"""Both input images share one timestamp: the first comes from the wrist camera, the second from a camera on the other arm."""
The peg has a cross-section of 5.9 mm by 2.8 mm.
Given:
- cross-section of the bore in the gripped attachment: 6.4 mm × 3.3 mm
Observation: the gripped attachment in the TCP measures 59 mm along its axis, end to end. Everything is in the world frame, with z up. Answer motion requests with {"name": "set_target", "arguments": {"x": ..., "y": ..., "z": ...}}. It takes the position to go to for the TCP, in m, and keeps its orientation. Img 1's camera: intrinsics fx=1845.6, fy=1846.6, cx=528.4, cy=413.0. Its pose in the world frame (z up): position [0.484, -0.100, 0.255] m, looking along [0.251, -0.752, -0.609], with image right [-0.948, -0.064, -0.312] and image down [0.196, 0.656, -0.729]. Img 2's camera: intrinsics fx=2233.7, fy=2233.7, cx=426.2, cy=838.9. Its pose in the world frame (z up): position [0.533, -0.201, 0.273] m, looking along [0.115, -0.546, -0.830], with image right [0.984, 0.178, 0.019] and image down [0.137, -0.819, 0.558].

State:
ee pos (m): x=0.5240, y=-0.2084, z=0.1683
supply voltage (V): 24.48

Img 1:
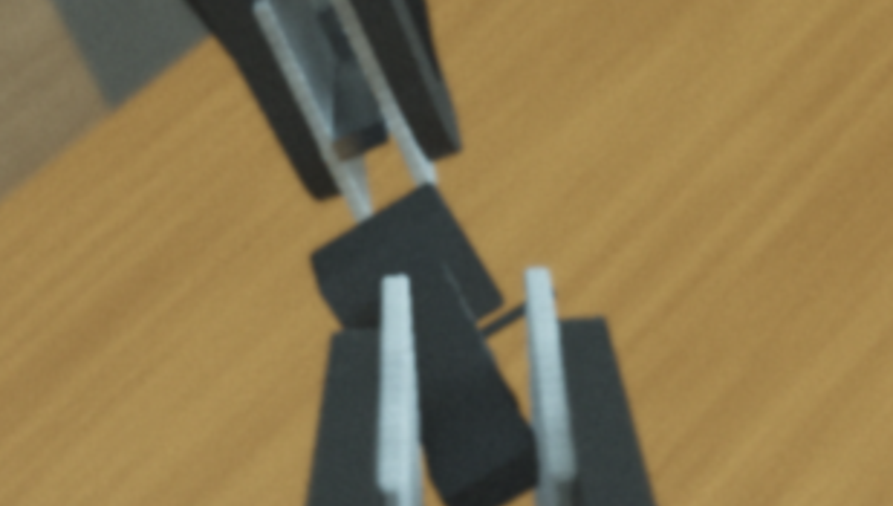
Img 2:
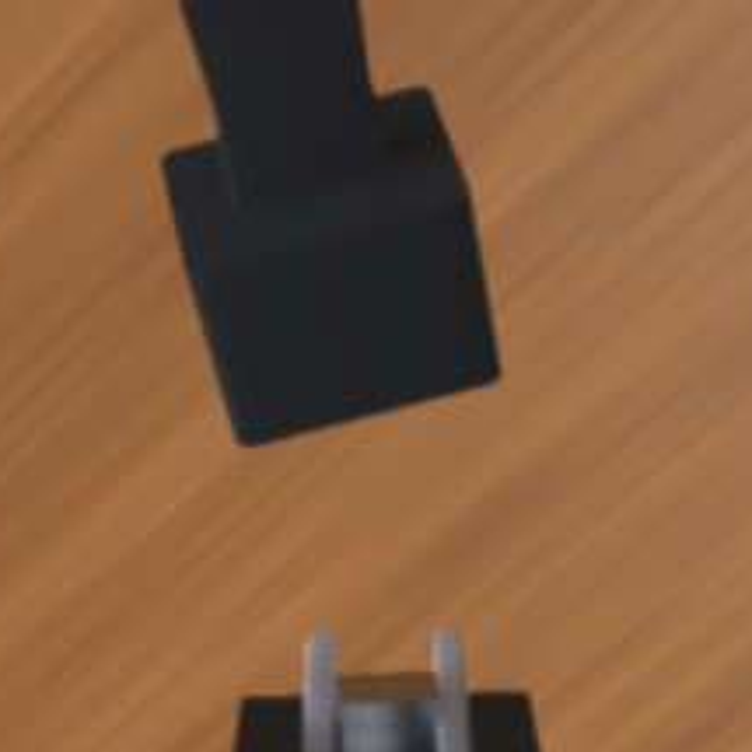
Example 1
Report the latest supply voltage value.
24.48 V

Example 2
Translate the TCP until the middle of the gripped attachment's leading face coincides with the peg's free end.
{"name": "set_target", "arguments": {"x": 0.5288, "y": -0.2260, "z": 0.1726}}
